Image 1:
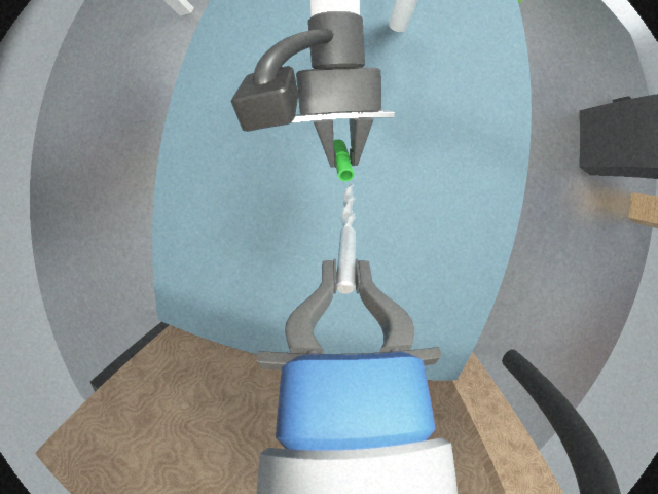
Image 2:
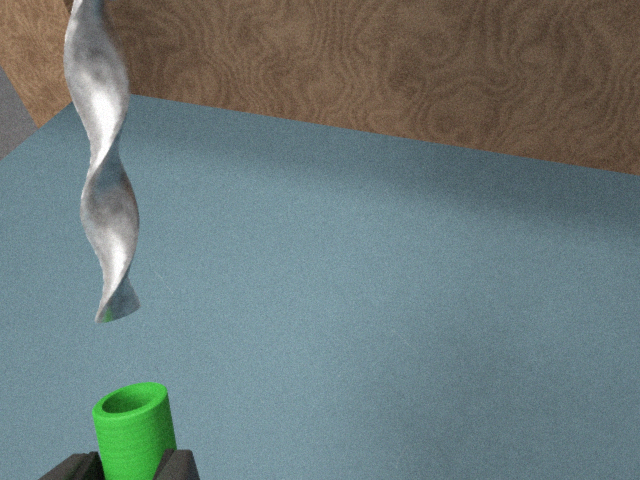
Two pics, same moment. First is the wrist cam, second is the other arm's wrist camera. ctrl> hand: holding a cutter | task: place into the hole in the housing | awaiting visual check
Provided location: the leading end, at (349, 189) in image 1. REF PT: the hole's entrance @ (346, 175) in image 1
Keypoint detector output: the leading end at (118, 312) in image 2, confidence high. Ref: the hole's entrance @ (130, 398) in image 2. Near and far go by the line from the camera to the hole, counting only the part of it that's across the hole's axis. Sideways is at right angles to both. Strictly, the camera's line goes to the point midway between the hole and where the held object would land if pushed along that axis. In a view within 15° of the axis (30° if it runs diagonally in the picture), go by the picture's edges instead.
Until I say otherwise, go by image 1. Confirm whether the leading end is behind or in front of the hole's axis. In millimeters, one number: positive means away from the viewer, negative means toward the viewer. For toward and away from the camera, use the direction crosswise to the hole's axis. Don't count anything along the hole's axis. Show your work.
Image 1: leading end at (349, 189), hole at (346, 175)
Image 2: leading end at (118, 312), hole at (130, 398)
Let g be the gap along the axis, d the offset away from image 1's camera, and s the offset to the right in image 1
s ≈ -0.3 mm
In image 1 it looks 13.6 mm out along the axis: 0.6 g + 0.8 d = 13.6
In image 2 it looks 19.5 mm out along the axis: 0.91 g + 0.4 d + 0.13 s = 19.5
Solving: g = 20.9 mm, d = 1.3 mm
Answer: 1.3

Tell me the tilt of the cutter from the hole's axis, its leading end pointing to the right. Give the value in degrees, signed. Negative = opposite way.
8

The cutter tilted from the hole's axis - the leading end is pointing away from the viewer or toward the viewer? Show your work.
Leading end at (349, 189)
50 mm back along its center line: (348, 219)
If it were straight, that would be at (360, 227)
The difference has a component of 8.8 px toward the viewer
At about 0.83 px/mm, that's 8.8 / 0.83 = 10.6 mm
Its tail end leans asin(10.6 / 50) = 12° that way, so its leading end points away from the viewer
Answer: Away

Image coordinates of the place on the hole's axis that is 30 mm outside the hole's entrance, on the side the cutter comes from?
(351, 193)

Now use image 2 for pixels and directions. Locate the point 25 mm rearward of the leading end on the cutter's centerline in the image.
(110, 209)

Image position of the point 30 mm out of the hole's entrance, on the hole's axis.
(108, 276)

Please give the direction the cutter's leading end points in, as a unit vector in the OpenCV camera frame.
[-0.09, 0.94, 0.34]

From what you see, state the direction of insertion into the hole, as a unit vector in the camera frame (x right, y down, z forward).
[0.10, 0.98, 0.16]

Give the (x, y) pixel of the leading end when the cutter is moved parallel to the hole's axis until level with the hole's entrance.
(133, 395)

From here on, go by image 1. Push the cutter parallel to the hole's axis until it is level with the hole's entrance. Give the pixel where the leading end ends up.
(346, 176)
